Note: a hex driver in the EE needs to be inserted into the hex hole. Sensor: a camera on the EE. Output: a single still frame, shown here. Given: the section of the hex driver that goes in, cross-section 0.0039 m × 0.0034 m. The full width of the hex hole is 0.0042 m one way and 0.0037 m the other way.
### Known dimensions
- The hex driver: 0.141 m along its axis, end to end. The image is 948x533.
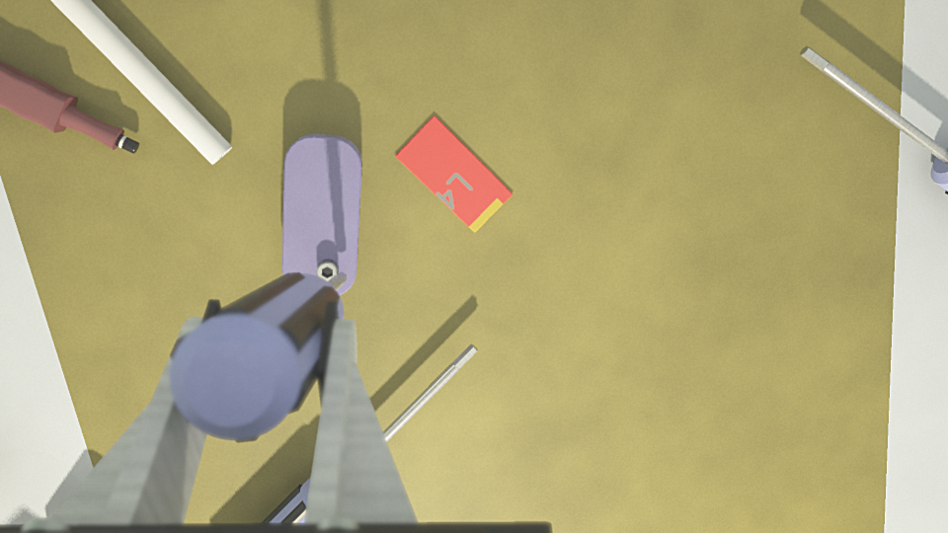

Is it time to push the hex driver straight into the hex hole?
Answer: Not yet. Swing the hex driver's back end 6° to the right and 9° further from the camera, pivoting on its tip. Move the hex driver 5.0 mm to the left. Then guide it straight in.
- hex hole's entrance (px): (327, 272)
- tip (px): (341, 277)
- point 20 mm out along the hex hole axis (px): (323, 289)
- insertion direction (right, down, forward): [-0.13, -0.26, 0.96]
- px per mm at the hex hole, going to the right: 3.0
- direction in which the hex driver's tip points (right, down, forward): [-0.08, -0.09, 0.99]
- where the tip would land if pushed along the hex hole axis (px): (341, 276)
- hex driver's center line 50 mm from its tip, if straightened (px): (332, 327)
